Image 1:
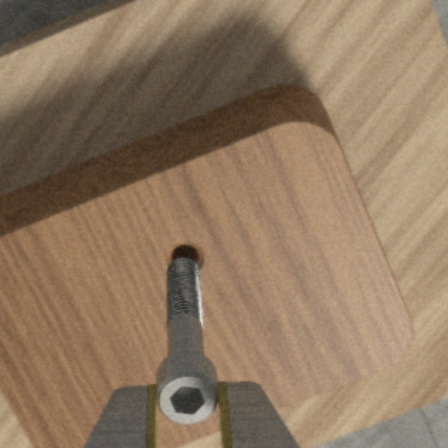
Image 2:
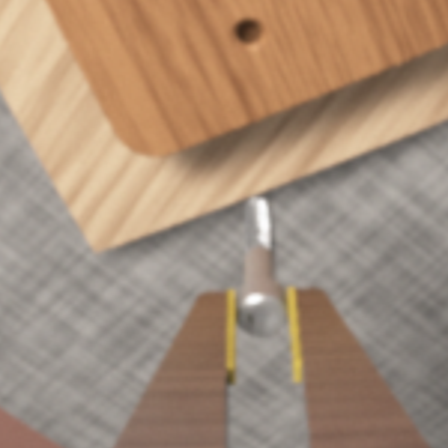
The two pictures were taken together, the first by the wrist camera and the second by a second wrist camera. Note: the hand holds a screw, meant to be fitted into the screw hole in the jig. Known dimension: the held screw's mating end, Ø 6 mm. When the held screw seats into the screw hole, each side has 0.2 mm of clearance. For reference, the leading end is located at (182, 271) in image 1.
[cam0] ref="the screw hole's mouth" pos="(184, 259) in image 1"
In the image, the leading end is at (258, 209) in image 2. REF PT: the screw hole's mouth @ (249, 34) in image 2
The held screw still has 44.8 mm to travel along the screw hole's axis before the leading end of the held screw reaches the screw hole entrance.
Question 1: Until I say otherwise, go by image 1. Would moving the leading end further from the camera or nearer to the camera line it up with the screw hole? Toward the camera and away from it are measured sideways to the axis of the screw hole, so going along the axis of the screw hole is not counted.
Further
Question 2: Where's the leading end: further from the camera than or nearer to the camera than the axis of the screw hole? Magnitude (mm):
22 mm nearer
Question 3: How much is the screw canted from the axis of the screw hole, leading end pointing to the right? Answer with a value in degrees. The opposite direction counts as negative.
0.0
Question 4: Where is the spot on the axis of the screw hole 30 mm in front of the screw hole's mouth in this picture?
(187, 333)
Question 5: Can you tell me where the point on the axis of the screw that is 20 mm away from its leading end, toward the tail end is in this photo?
(185, 333)
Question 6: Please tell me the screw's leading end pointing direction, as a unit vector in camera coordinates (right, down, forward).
[-0.03, -0.33, 0.94]
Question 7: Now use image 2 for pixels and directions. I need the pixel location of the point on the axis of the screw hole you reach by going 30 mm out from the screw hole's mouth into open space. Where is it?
(250, 82)
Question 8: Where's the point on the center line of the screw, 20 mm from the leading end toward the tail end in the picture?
(260, 263)
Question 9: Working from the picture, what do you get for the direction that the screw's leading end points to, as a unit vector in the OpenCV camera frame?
[-0.03, -0.34, 0.94]
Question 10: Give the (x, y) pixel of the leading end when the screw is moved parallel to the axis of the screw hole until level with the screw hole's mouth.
(254, 118)
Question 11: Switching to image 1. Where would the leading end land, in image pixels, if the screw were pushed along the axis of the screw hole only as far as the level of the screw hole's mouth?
(179, 168)
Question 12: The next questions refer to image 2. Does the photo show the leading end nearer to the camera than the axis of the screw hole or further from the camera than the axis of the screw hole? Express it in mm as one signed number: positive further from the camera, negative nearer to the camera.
22
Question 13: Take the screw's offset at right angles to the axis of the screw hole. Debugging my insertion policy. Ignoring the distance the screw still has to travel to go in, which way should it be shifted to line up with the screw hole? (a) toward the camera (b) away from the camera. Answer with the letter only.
a
